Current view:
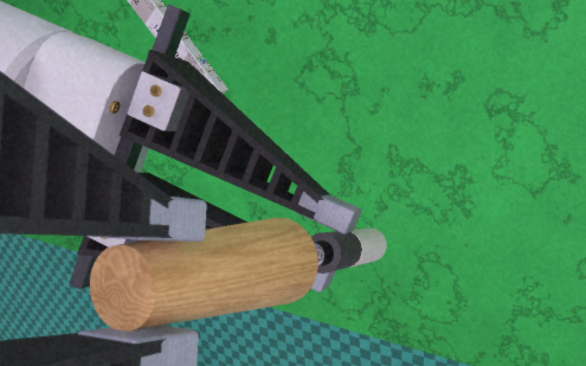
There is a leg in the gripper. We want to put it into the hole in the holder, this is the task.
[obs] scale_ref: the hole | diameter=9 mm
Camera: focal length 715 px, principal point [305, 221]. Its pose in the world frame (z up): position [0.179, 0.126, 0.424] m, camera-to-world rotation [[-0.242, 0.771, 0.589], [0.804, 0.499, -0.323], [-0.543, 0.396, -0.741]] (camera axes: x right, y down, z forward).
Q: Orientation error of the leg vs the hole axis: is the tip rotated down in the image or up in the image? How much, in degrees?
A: 0 deg
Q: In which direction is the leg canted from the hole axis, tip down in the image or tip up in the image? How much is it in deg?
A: 0 deg
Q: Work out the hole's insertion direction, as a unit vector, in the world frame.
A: [0.43, 0.00, -0.90]
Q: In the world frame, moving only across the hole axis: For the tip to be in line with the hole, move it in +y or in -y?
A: -y
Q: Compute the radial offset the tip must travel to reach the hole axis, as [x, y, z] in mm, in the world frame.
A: [2.4, -3.5, 1.2]
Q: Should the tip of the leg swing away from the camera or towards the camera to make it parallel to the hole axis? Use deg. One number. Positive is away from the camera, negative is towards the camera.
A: 6
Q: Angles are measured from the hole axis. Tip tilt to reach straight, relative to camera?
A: 6° away from the camera.
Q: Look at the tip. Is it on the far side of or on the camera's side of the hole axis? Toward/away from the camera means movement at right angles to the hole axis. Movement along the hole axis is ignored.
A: Camera's side
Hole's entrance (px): [322, 253]
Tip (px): [314, 254]
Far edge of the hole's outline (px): [310, 255]
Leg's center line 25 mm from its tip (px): [275, 261]
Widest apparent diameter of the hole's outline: 26 px
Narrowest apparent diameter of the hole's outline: 24 px
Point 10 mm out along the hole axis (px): [311, 254]
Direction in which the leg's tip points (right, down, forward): [0.47, -0.04, 0.88]
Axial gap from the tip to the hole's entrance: 18.2 mm
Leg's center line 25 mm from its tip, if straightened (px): [282, 260]
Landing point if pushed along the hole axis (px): [333, 251]
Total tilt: 6 deg
